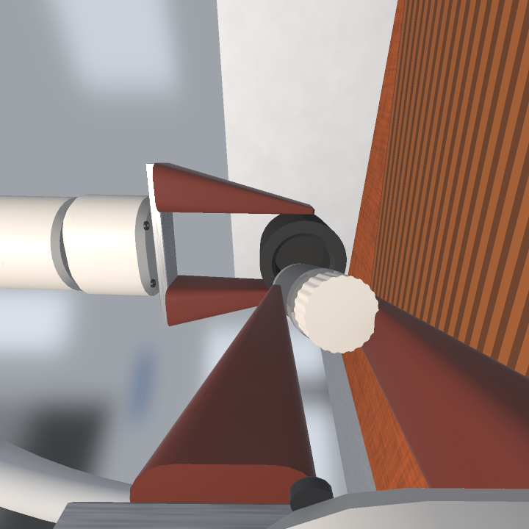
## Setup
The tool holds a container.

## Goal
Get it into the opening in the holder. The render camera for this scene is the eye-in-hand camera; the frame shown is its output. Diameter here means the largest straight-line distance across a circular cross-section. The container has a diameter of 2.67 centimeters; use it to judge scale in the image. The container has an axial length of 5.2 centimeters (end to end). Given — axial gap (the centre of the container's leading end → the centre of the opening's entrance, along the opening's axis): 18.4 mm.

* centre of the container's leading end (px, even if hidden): [297, 290]
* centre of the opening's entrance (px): [303, 264]
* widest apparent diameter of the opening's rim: 56 px
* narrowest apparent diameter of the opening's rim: 52 px
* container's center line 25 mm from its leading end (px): [314, 299]
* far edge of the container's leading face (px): [306, 311]
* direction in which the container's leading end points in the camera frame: [-0.16, -0.09, 0.98]
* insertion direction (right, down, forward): [0.00, -0.34, 0.94]
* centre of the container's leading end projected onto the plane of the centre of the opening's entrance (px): [293, 277]
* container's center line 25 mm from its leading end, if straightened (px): [304, 314]
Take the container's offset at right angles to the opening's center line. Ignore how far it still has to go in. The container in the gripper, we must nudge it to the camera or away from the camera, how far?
To the camera, 5 mm.
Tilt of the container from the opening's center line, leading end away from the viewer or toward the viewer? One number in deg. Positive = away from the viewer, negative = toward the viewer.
+10.8
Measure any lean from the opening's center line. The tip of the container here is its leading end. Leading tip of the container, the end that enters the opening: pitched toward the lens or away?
Away
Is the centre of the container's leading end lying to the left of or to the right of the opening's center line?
left
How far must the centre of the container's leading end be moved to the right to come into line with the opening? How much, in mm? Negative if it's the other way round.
+7
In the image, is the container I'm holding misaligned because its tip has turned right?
No
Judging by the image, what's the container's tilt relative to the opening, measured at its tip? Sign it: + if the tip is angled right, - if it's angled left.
-13.5°
